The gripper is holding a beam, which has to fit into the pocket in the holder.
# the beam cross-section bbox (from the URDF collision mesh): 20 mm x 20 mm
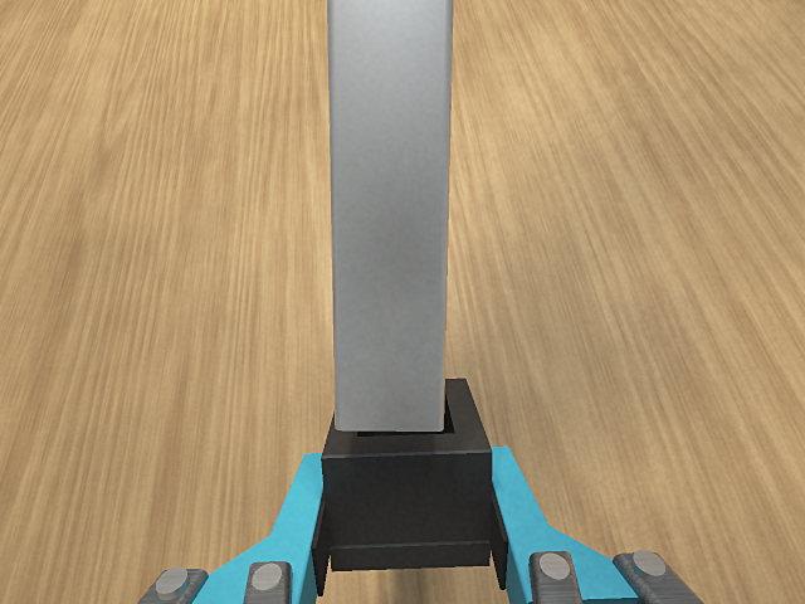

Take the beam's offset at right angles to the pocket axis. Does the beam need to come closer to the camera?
No.
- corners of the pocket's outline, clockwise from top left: [364, 391], [444, 389], [455, 433], [357, 436]
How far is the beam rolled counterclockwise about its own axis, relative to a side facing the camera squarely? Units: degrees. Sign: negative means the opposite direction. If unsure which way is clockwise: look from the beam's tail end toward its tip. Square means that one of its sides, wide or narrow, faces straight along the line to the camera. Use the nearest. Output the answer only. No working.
-2.1
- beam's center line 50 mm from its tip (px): [391, 152]
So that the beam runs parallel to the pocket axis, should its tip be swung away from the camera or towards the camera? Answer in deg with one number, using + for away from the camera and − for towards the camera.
5.8
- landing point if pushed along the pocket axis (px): [392, 437]
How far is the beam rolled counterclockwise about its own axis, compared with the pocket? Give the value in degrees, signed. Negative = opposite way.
-1.2
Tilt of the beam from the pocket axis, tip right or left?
left
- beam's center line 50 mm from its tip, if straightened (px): [379, 148]
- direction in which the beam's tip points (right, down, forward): [-0.01, 0.99, 0.15]
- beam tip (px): [391, 408]
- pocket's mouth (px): [405, 410]
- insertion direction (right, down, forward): [0.03, 0.97, 0.25]
